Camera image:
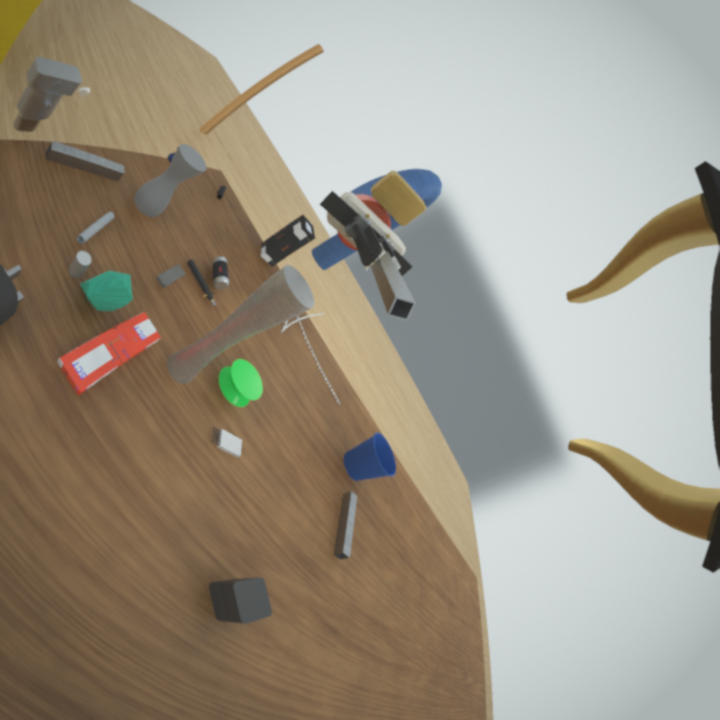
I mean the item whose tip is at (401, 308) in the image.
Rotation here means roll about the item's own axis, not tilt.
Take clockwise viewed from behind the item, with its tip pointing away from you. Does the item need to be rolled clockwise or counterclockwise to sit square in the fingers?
counterclockwise

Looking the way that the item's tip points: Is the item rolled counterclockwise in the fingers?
no
